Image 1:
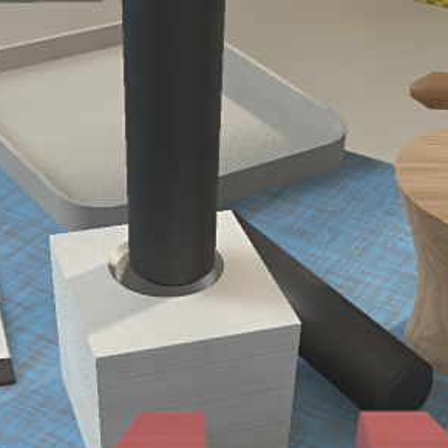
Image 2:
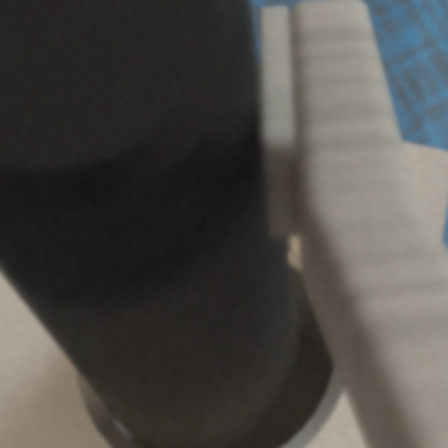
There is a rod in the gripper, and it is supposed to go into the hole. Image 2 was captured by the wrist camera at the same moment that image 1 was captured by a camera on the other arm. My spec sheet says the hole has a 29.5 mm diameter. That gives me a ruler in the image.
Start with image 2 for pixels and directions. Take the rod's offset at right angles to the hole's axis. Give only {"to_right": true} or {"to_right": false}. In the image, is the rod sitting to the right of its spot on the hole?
{"to_right": false}
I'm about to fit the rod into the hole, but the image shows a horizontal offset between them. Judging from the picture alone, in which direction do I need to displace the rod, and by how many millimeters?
Right, 2 mm.
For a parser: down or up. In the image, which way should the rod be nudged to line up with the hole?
up
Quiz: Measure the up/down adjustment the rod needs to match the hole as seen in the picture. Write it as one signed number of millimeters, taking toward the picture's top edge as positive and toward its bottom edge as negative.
+1 mm
